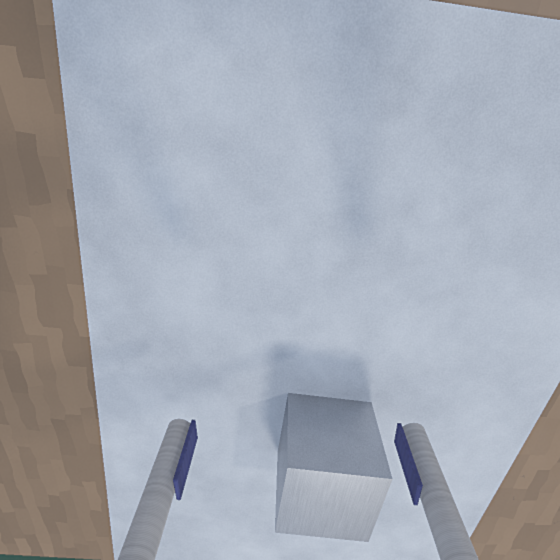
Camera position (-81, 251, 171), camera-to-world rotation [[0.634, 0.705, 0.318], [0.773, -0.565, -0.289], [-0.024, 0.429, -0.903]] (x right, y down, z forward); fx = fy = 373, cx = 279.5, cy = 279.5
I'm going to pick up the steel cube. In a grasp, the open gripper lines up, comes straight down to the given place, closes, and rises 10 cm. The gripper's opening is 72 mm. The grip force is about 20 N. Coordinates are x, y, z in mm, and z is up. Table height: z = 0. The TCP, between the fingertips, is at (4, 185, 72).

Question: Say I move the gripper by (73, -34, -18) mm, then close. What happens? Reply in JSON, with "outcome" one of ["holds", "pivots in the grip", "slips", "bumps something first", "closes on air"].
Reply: {"outcome": "closes on air"}
